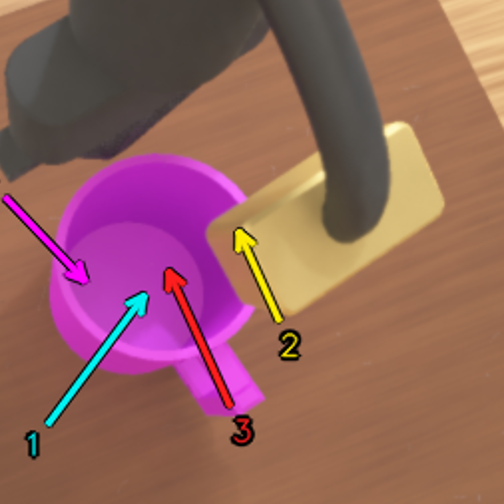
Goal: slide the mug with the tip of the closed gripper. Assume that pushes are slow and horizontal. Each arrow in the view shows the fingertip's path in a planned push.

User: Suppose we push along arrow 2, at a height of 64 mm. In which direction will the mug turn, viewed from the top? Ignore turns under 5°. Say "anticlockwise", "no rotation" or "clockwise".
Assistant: anticlockwise
